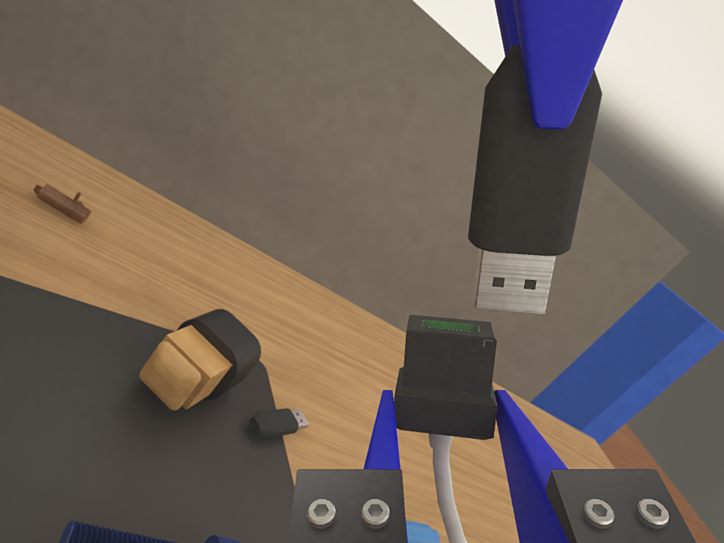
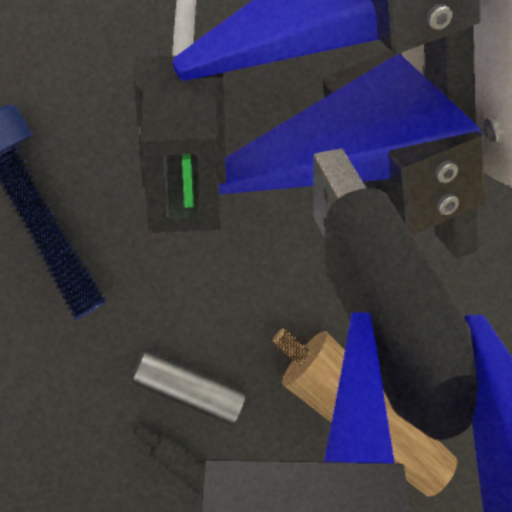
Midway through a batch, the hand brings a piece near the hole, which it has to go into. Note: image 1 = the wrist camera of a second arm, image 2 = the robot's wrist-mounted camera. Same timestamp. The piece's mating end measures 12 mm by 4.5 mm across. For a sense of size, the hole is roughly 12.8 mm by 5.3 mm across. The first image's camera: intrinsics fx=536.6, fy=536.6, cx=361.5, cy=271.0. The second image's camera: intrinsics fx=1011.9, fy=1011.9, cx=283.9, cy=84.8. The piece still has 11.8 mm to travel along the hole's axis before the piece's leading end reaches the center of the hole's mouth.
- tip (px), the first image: (507, 306)
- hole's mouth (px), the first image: (450, 325)
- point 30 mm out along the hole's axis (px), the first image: (463, 191)
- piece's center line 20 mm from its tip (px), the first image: (525, 198)
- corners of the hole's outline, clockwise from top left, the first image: (422, 319), (478, 324), (480, 332), (421, 326)
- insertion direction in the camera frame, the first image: [-0.05, 0.97, 0.23]
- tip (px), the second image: (327, 183)
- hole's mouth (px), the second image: (182, 187)
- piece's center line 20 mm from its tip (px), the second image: (377, 273)
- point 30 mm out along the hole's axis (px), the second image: (182, 325)
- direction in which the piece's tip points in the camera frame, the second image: [-0.29, -0.51, 0.81]
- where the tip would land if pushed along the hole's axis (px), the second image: (318, 136)
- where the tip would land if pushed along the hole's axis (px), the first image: (500, 367)

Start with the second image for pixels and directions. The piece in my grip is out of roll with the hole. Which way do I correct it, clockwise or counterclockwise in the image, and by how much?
Clockwise, by 2°.

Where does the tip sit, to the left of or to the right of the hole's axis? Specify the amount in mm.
right, 22.1 mm

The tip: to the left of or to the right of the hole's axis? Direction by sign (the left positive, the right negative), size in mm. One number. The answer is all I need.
-22.1

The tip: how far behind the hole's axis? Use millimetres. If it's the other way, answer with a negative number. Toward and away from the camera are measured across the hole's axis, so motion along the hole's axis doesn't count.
-7.2

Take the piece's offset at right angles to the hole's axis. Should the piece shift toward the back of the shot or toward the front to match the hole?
Toward the back

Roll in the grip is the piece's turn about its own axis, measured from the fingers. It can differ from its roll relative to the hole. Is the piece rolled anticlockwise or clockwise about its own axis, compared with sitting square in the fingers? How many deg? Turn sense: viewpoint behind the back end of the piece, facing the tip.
anticlockwise, 3°

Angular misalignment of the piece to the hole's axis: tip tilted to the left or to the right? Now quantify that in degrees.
left, 12°
